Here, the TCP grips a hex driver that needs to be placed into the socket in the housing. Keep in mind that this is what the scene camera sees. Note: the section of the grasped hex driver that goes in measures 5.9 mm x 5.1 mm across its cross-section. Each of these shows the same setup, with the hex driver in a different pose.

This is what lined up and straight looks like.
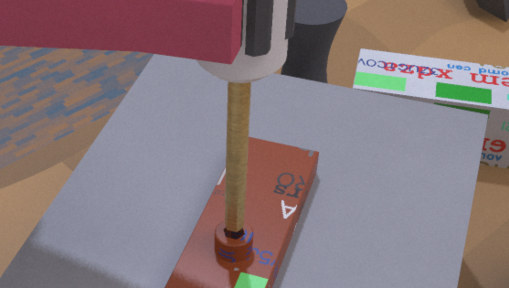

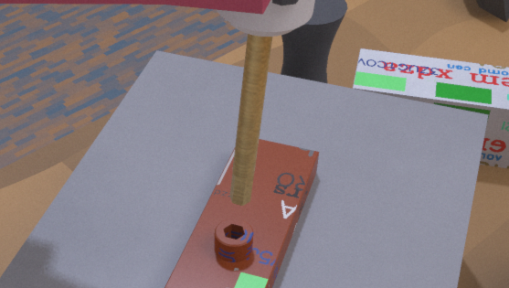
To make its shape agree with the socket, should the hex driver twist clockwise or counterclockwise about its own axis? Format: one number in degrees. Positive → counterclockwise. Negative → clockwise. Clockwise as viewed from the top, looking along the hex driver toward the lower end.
0.0
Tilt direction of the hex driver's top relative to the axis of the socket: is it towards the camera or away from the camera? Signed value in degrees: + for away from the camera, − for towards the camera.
1.2

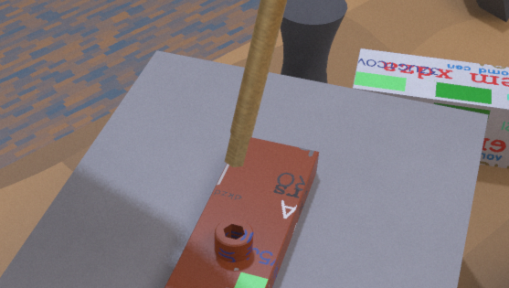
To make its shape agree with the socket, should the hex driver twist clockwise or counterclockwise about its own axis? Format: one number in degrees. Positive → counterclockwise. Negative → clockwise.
22.1
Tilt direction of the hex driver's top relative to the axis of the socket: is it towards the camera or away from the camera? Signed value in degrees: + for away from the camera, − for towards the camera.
-0.7

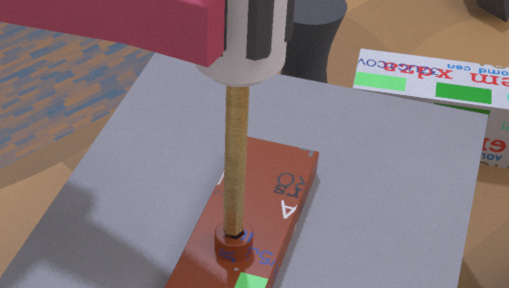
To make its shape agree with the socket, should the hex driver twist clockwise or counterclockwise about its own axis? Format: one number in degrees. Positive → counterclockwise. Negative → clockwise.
-3.4
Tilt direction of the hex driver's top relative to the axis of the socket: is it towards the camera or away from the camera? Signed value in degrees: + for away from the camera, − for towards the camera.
0.0

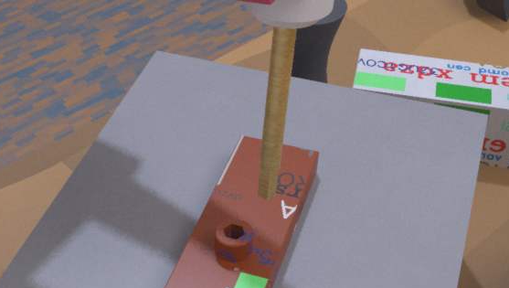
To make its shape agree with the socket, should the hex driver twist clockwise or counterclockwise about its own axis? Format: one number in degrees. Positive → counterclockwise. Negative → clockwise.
12.3
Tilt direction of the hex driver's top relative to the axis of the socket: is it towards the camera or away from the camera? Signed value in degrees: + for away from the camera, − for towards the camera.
6.7

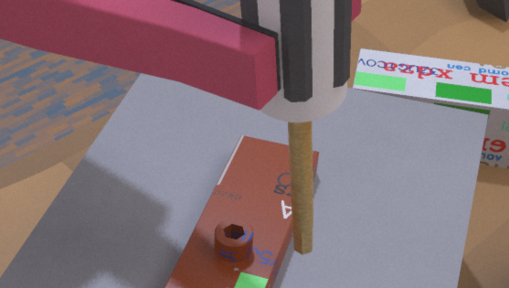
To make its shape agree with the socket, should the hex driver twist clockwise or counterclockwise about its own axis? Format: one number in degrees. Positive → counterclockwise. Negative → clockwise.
22.5
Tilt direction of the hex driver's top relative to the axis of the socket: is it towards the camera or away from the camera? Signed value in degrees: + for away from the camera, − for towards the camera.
-5.2

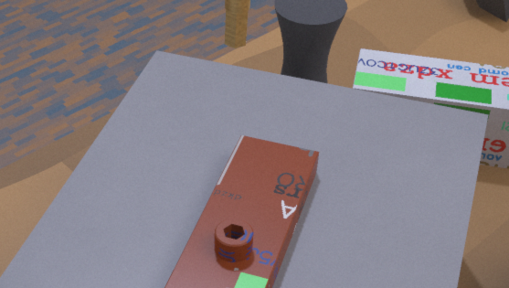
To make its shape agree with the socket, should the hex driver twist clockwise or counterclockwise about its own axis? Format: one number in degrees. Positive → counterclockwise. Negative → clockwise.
15.8
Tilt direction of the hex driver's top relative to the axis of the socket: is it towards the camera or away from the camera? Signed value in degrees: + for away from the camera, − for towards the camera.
-3.7

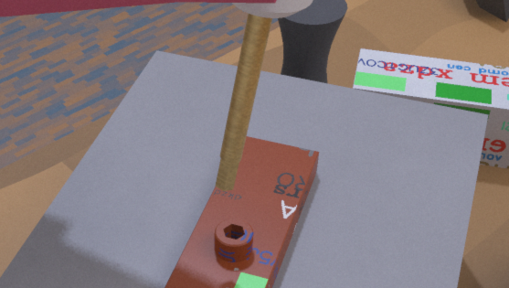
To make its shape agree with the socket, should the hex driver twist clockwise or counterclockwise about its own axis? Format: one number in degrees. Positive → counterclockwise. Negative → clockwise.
19.4
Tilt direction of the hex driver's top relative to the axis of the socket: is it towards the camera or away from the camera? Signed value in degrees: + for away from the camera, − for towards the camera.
3.4
